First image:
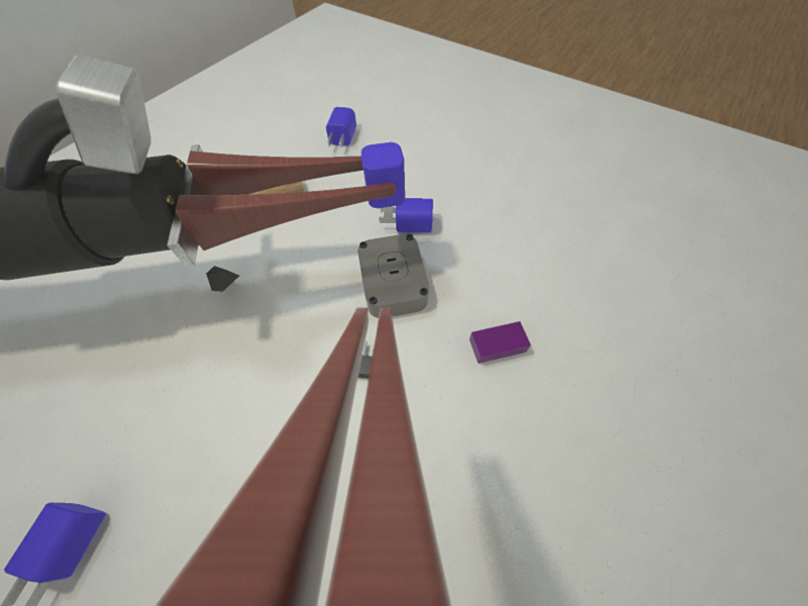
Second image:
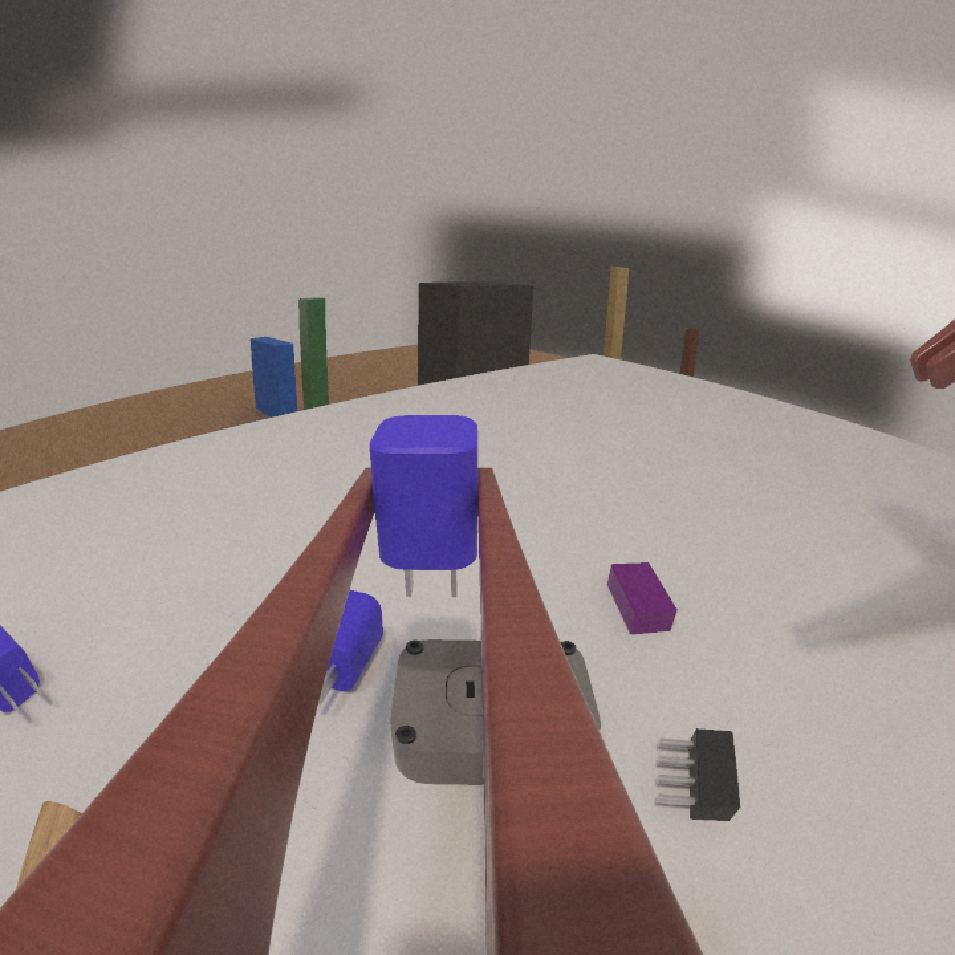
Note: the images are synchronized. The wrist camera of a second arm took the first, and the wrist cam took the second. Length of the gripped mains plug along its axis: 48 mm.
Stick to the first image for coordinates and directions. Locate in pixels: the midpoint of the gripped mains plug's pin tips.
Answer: (387, 212)
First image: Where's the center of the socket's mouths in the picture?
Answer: (392, 265)
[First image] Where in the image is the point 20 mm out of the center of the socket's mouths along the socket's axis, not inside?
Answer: (391, 250)
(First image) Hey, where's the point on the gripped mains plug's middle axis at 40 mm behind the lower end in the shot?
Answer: (383, 165)
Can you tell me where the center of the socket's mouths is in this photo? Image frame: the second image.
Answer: (489, 689)
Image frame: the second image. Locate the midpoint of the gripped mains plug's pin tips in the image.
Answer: (432, 591)
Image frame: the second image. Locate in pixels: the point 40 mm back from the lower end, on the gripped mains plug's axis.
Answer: (426, 461)
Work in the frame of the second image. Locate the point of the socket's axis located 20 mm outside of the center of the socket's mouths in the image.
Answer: (493, 647)
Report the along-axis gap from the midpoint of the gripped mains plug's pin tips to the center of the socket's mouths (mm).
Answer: 41.0 mm
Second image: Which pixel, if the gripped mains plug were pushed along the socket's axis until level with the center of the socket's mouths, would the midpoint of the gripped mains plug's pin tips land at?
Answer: (433, 686)
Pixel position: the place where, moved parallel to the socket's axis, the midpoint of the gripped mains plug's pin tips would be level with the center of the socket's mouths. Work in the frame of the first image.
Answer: (390, 248)
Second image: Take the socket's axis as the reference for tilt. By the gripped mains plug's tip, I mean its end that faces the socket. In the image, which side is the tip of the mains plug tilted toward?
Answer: Right
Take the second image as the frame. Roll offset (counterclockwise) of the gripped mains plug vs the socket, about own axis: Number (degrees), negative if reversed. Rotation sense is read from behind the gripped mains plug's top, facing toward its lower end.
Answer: -1.0
